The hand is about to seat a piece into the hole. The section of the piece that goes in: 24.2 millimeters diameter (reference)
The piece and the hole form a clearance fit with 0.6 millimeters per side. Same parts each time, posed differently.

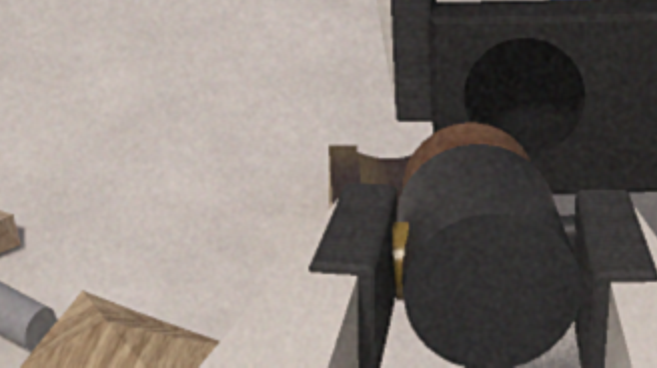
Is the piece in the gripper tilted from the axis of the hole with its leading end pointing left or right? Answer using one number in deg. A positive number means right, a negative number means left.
-6
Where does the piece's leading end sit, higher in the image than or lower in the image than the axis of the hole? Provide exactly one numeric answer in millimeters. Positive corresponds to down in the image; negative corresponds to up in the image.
10.1
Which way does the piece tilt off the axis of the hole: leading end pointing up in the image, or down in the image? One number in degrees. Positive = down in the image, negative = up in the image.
-1
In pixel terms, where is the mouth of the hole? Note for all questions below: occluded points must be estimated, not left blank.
(524, 96)

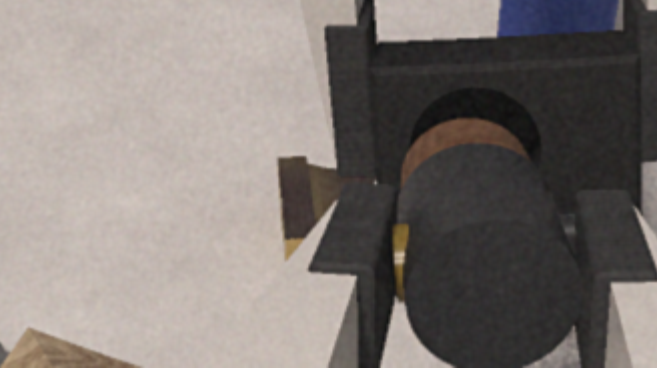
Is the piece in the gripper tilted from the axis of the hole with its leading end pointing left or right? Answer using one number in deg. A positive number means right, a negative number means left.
-4
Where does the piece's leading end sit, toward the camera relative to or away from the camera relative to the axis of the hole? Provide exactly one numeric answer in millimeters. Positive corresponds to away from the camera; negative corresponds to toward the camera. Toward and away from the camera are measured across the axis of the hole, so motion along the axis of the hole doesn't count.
2.5
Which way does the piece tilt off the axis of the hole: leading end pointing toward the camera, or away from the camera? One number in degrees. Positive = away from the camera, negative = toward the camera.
-1
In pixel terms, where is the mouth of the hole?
(475, 150)

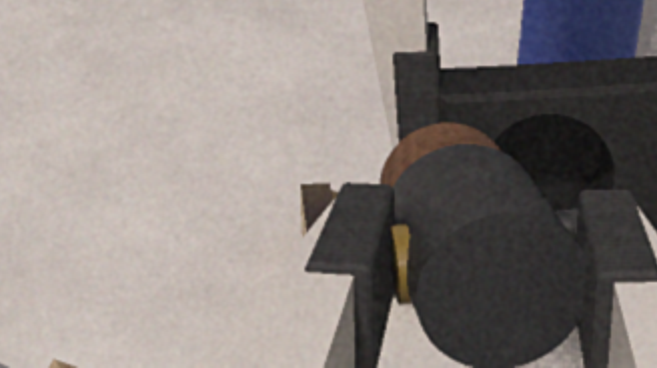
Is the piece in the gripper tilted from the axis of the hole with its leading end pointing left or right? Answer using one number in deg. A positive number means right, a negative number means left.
-10
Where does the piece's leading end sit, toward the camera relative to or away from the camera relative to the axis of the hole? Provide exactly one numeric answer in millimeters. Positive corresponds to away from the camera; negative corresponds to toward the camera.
-2.8
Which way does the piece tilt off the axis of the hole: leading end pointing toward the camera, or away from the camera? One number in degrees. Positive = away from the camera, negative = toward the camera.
-2
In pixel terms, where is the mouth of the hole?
(547, 177)
